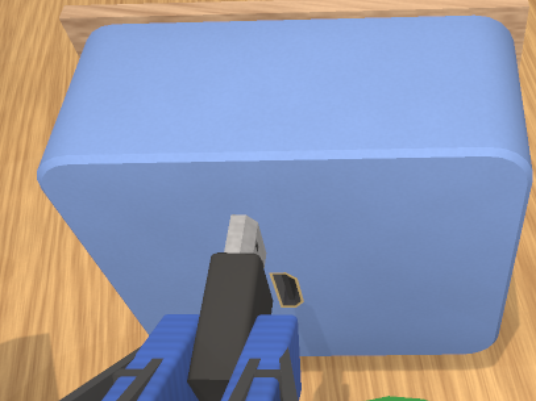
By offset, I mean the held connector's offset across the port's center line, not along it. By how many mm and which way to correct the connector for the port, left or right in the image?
9 mm right

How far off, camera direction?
31 mm too close to the camera.

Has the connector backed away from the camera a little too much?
No

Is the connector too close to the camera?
Yes.
